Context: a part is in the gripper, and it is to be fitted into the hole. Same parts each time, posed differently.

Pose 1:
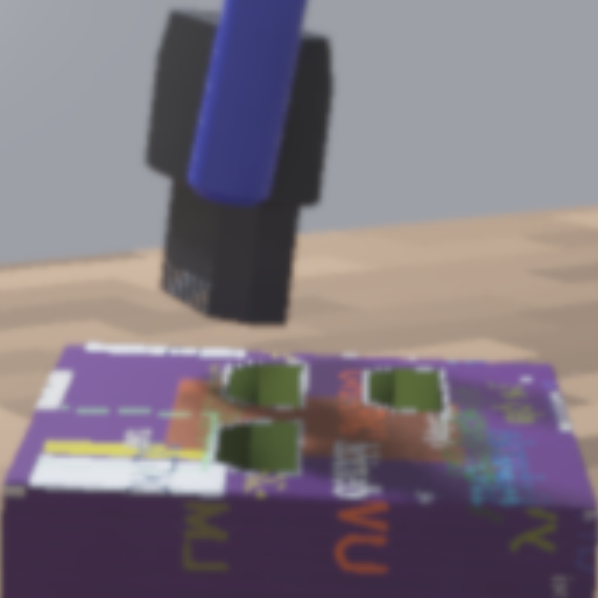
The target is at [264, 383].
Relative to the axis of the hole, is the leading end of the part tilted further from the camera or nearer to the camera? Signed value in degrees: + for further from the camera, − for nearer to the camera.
-1.1

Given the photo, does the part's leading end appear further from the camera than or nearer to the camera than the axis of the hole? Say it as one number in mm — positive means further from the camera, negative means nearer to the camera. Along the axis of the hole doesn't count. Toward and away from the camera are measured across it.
-2.1

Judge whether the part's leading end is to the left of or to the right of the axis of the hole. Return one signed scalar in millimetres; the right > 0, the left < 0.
-6.3

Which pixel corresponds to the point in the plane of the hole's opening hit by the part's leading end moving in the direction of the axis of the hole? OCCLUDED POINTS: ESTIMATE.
[213, 385]

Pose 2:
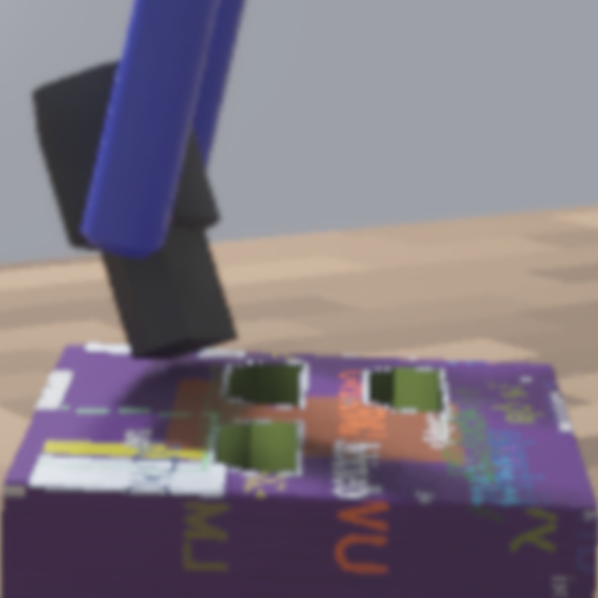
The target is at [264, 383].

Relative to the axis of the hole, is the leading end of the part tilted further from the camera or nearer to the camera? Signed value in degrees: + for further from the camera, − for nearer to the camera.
-16.9

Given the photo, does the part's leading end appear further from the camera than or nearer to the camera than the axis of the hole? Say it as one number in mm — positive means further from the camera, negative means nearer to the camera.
+0.9

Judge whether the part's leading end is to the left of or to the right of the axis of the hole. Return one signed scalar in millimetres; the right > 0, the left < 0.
-10.2

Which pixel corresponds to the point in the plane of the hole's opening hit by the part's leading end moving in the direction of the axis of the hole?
[182, 378]

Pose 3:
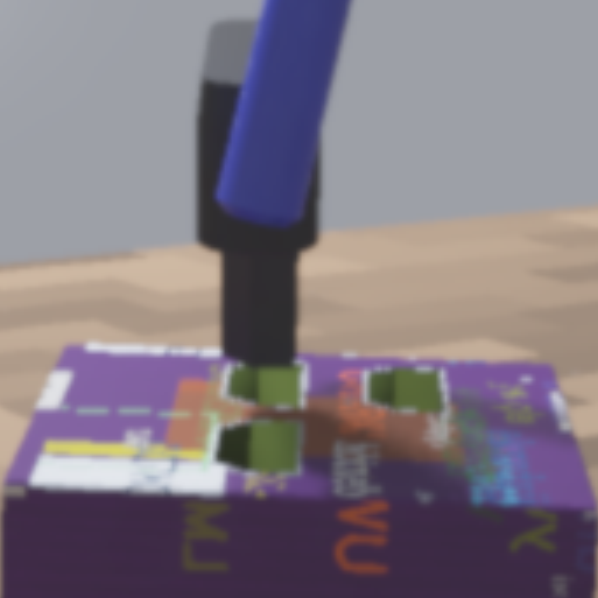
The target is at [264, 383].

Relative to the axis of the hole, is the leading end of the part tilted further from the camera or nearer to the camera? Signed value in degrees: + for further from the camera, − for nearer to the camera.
+10.1

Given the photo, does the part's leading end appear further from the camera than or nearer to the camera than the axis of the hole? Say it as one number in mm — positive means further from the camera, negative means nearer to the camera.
-10.8

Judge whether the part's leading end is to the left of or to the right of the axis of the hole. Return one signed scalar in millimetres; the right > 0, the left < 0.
-0.7

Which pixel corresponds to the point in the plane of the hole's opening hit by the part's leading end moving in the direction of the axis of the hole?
[258, 403]

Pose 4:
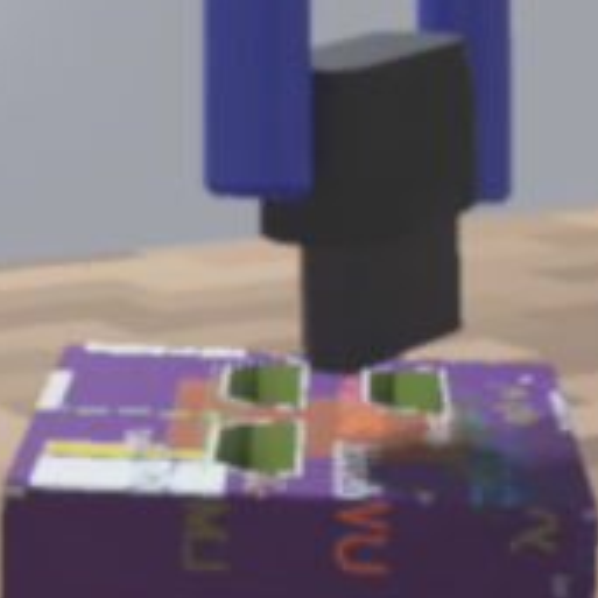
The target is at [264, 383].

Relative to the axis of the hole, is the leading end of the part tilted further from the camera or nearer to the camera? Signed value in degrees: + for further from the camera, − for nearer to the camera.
+3.0

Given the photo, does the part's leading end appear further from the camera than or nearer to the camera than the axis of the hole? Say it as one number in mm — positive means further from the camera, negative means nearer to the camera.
-22.6

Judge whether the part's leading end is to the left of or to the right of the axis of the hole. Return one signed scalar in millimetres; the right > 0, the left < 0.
+13.0

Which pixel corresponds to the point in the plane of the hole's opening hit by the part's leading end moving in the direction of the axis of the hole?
[372, 431]

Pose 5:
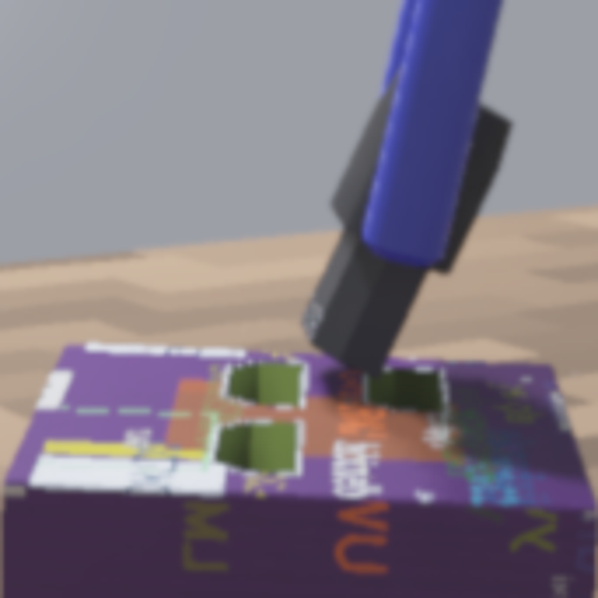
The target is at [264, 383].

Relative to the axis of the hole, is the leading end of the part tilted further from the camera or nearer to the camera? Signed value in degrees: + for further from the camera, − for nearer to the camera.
-4.5

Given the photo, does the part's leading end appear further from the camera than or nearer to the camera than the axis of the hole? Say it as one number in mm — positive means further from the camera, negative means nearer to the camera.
+2.5

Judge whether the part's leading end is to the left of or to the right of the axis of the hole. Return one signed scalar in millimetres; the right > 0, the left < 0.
+8.7

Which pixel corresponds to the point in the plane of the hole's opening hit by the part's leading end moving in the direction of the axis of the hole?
[335, 381]
